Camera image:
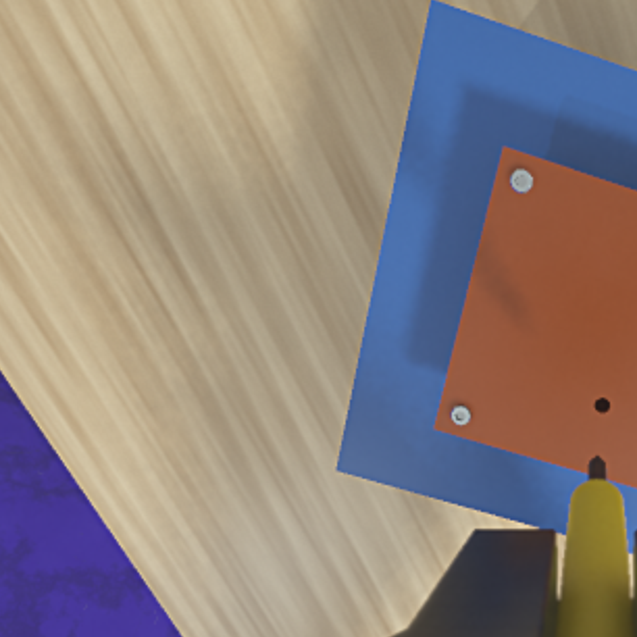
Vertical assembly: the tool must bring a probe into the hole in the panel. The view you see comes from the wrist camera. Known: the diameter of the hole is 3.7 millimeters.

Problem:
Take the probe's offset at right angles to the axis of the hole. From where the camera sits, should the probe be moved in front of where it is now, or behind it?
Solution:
in front
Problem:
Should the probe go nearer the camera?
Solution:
Yes
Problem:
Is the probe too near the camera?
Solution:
No
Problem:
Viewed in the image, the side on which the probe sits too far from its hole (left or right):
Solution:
Left
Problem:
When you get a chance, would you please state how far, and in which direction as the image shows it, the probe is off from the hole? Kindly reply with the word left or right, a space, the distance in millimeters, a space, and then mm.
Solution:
left 1.2 mm
